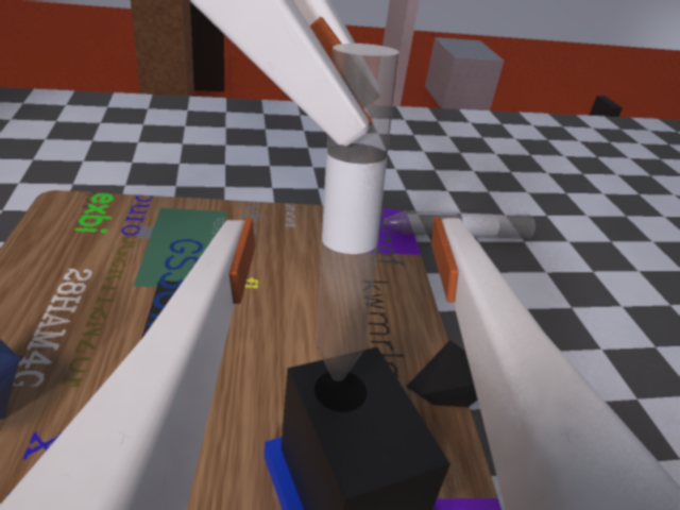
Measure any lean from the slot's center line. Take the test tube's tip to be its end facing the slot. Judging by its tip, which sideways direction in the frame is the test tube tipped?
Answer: Right
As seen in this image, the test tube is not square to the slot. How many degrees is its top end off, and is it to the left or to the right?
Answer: 3.3 degrees, to the left
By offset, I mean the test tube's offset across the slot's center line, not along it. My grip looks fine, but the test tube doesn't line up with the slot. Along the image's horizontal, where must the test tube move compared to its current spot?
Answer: To the right of it.
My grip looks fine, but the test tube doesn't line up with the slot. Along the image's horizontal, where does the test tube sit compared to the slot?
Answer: To the left of it.
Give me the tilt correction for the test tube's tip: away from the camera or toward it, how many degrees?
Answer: Away from the camera, 6.2°
